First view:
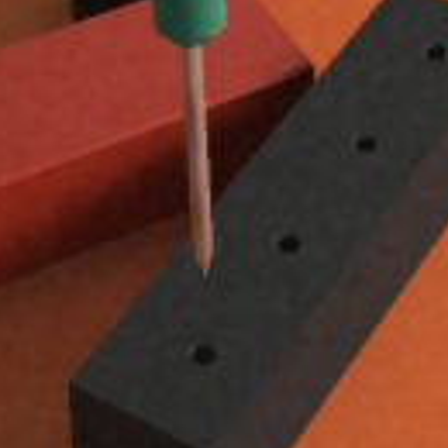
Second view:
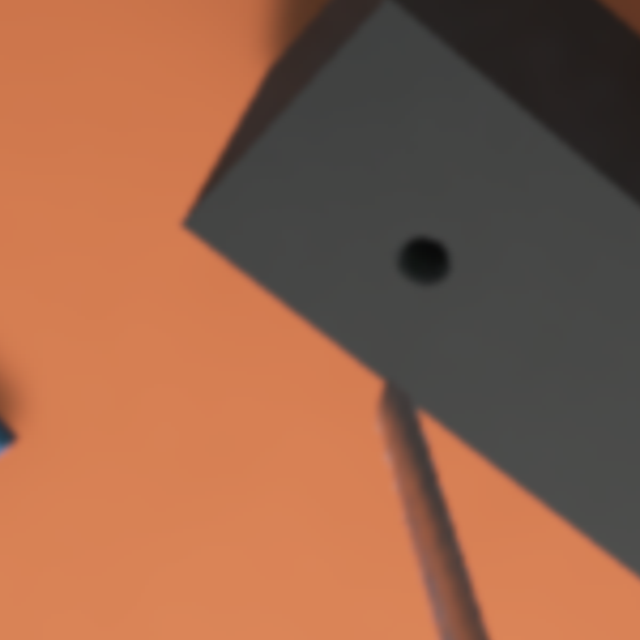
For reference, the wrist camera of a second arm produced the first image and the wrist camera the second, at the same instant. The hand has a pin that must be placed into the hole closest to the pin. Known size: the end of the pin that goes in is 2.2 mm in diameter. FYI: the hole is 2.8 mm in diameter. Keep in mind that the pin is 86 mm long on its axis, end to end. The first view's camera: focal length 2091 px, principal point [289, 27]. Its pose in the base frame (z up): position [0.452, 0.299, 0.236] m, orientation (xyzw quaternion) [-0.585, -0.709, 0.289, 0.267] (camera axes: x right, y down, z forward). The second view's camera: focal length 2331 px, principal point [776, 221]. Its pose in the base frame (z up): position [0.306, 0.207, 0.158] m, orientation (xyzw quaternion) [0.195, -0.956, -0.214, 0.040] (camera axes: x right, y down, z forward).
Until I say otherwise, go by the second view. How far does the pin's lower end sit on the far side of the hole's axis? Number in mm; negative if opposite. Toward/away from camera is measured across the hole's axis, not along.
0.0
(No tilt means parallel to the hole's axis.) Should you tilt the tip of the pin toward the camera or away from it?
toward
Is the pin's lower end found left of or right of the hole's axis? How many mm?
Right, 0.1 mm
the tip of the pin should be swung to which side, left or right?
right
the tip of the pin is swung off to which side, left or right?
left
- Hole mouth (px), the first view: [202, 353]
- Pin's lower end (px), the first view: [204, 274]
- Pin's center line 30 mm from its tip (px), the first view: [190, 42]
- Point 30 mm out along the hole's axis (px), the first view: [205, 185]
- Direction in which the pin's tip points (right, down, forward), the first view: [0.03, 0.89, 0.46]
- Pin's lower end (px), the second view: [386, 381]
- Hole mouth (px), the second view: [424, 259]
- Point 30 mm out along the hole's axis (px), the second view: [332, 540]
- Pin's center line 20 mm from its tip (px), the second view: [447, 584]
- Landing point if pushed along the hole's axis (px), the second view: [426, 260]
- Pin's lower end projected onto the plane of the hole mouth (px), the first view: [202, 353]
